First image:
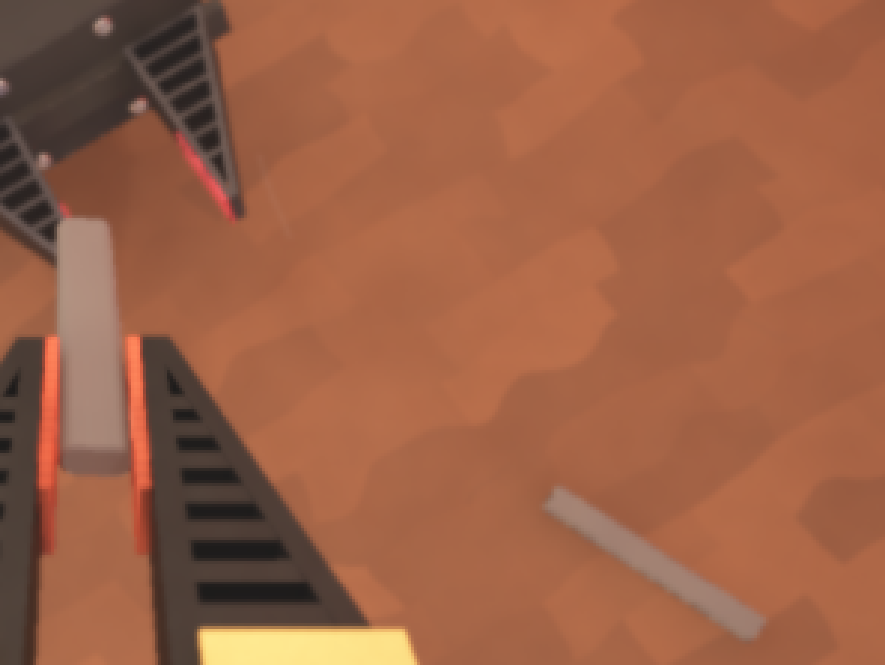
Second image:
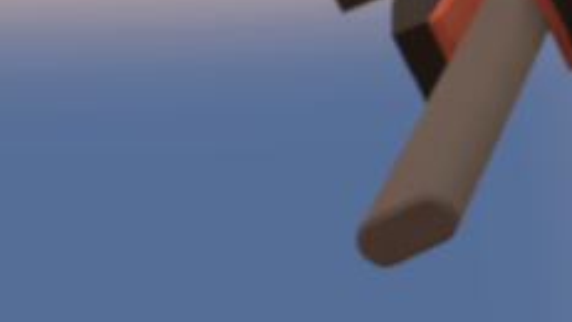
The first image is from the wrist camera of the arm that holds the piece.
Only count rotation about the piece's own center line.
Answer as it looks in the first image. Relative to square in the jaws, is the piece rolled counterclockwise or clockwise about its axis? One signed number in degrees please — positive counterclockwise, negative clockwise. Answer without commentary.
-5
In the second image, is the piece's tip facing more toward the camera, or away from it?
Toward
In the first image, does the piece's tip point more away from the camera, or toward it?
Away
